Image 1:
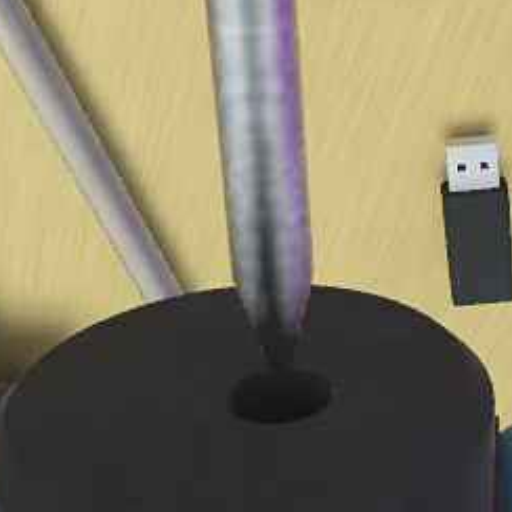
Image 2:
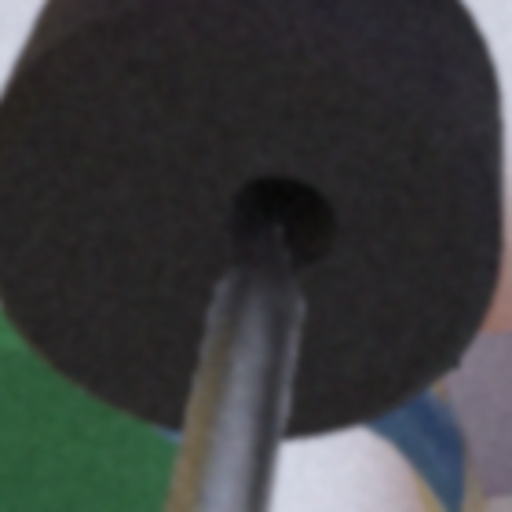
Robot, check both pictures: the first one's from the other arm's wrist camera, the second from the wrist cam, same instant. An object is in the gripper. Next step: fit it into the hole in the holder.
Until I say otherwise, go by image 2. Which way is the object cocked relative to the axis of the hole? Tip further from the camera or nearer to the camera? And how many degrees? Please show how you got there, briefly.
Tip at (272, 228)
20 mm back along its center line: (237, 415)
If it were straight, that would be at (236, 415)
The difference has a component of 0.2 px nearer to the camera
At about 12.63 px/mm, that's 0.2 / 12.63 = 0.0 mm
Its rear end leans asin(0.0 / 20) = 0° that way
So: 0 deg
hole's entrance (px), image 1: (280, 395)
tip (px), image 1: (281, 382)
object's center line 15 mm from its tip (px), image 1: (266, 187)
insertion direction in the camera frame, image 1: [0.02, 0.93, 0.36]
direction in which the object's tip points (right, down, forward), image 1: [0.02, 0.93, 0.36]
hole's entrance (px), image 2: (280, 224)
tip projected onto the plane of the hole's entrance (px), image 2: (274, 221)
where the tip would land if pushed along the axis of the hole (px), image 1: (282, 392)
